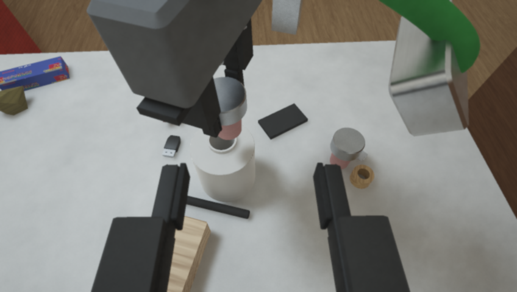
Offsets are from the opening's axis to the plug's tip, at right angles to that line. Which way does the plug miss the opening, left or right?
right
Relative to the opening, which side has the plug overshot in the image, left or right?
Right
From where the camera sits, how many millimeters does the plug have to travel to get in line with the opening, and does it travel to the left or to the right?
7.6 mm, to the left
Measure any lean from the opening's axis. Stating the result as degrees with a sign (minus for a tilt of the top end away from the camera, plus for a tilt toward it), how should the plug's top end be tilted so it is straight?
-2.4°
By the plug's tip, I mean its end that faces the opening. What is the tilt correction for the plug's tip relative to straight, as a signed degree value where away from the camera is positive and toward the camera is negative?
-2.4°
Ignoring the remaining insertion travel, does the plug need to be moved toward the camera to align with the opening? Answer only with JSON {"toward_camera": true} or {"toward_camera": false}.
{"toward_camera": false}
